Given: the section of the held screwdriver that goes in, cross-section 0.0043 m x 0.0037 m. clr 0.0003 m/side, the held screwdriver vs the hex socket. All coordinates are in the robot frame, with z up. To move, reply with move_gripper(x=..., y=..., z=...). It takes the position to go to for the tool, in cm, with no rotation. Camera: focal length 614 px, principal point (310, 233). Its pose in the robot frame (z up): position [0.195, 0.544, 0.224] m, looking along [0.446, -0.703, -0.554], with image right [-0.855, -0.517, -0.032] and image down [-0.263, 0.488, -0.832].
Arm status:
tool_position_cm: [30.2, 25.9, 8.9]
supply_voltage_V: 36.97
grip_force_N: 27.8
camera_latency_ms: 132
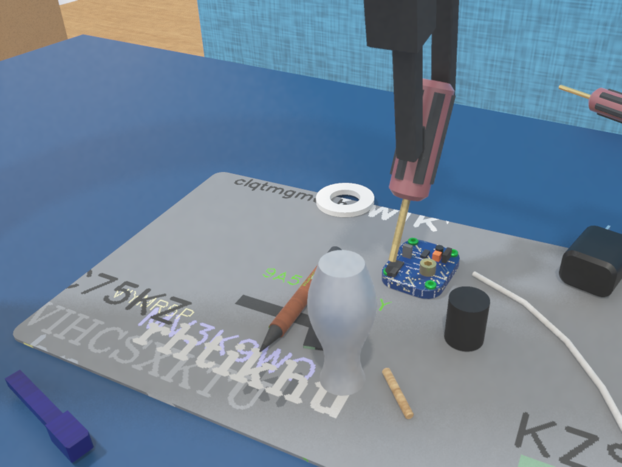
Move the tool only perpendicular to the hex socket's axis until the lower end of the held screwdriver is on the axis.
move_gripper(x=28.7, y=24.1, z=8.9)

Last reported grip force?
27.8 N
